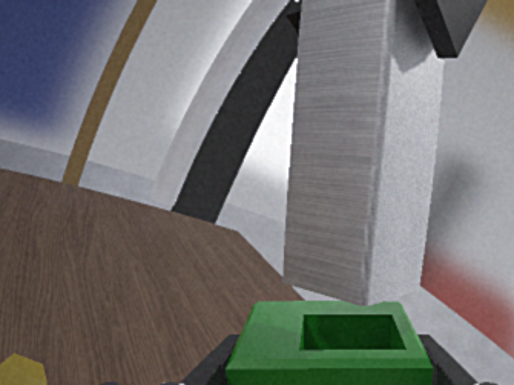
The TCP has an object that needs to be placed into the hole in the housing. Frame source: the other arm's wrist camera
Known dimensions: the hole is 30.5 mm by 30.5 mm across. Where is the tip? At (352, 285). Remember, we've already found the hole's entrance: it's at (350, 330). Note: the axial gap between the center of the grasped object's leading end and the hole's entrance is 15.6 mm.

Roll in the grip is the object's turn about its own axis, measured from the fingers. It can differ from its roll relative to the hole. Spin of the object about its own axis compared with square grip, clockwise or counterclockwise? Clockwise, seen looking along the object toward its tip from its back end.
clockwise
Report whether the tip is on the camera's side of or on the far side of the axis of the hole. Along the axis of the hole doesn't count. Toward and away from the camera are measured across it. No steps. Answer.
camera's side
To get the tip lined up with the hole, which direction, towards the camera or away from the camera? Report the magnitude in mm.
3.9 mm away
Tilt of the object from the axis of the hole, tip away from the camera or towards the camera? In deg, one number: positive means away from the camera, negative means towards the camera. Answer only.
-1
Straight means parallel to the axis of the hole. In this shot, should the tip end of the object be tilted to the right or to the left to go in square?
It should be tilted to the right.
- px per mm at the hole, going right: 3.2
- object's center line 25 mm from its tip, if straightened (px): (353, 199)
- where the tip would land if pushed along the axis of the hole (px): (351, 334)
